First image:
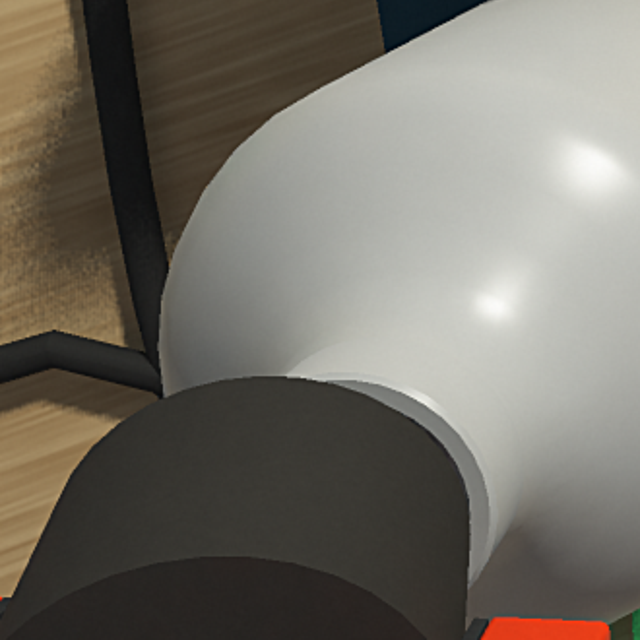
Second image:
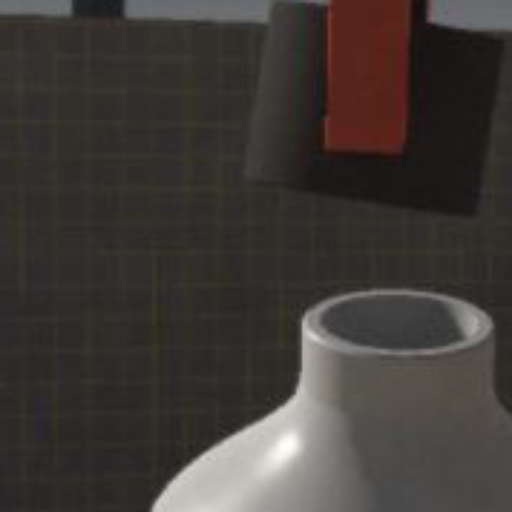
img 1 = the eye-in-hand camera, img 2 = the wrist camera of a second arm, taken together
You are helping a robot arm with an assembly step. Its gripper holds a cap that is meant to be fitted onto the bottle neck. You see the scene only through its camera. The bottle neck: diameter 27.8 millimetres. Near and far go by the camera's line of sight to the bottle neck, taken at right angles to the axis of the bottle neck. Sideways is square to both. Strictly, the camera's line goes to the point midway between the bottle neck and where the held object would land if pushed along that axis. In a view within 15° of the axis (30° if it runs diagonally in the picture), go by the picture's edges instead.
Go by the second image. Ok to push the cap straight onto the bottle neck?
Not yet. Tilt the cap's back end 7.6 degrees left and 15.8 degrees to the near side, pivoting on its leading end. Shift the cap 6.0 mm right and 0.7 mm to the near side. Then slide it straight on.
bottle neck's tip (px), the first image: [353, 507]
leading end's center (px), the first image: [267, 544]
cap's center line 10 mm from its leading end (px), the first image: [248, 619]
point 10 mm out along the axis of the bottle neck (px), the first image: [309, 559]
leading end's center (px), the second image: [360, 198]
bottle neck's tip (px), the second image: [399, 321]
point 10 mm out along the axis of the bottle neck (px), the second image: [401, 256]
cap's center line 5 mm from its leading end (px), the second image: [366, 163]
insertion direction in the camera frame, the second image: [-0.05, 0.93, 0.36]
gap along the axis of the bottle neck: 18.2 mm
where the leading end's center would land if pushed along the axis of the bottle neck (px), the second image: [357, 318]
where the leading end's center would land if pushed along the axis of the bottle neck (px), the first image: [353, 450]
